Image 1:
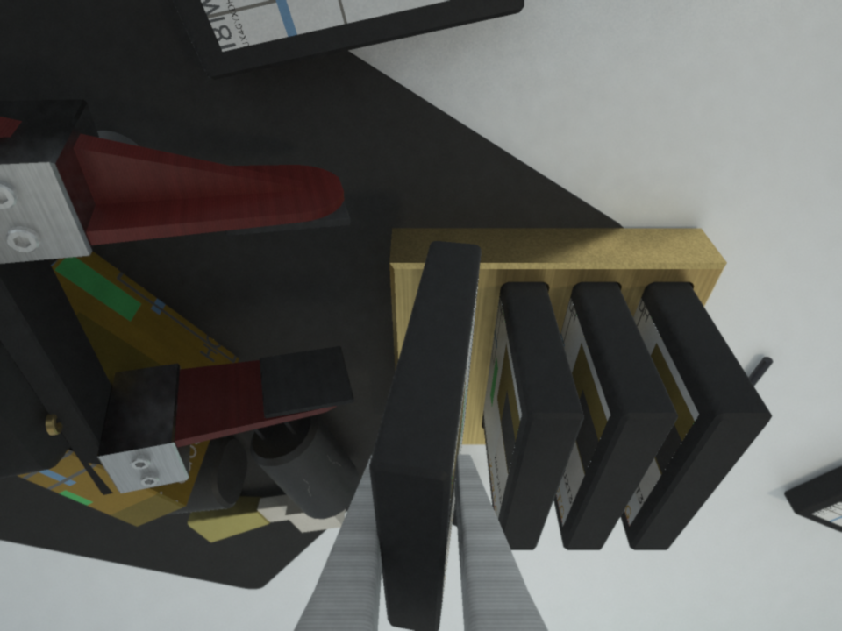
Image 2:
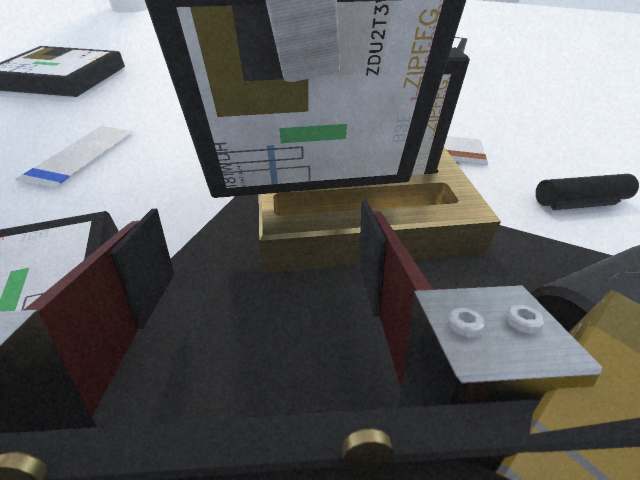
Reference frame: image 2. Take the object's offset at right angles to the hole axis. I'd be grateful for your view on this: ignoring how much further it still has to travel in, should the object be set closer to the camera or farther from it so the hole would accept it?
farther
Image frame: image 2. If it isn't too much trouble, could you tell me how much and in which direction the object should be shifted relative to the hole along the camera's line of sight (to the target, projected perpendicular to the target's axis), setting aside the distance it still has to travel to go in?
5.2 mm away from the camera
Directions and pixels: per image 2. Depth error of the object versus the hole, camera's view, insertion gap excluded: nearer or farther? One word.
nearer
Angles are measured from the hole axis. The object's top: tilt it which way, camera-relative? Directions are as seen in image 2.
Away from the camera.
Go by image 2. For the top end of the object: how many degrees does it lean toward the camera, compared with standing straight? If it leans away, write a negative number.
+9.5°
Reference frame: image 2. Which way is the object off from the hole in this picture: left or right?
left
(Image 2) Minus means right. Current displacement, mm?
20.1 mm
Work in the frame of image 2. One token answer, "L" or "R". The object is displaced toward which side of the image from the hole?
L
